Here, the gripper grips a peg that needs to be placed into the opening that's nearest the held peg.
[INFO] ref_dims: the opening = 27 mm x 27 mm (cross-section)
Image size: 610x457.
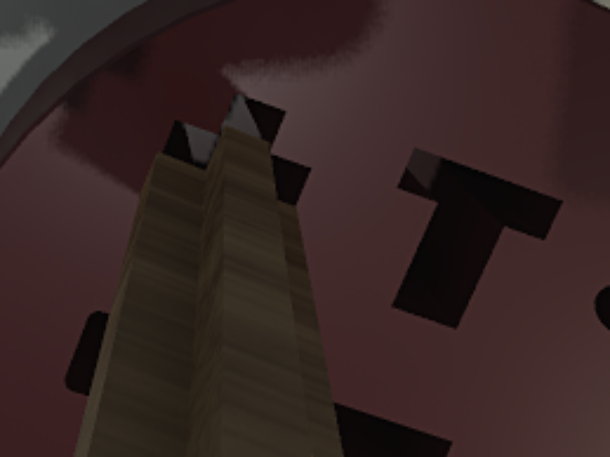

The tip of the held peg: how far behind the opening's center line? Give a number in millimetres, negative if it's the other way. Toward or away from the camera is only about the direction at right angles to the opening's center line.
-2.3

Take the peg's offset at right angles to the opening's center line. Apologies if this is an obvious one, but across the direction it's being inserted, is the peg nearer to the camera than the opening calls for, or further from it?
nearer

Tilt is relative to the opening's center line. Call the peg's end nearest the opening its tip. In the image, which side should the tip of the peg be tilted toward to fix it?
Left

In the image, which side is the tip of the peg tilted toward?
Right

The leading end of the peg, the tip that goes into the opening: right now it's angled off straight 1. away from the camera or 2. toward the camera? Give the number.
1

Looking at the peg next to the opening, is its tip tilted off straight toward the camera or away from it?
Its tip is tilted off away from the camera.

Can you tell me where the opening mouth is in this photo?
(233, 168)

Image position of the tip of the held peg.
(218, 200)

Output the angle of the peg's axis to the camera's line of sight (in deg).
18

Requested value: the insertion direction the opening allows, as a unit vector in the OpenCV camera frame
[-0.03, -0.23, 0.97]

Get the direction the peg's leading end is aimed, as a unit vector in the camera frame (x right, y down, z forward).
[0.06, -0.23, 0.97]

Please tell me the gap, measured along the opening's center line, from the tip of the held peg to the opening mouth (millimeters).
21.2

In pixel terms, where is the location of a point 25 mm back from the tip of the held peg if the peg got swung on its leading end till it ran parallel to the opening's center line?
(233, 255)

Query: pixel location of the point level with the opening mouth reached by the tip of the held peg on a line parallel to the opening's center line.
(208, 164)

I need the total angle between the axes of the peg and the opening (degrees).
5

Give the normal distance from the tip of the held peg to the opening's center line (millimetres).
4.8
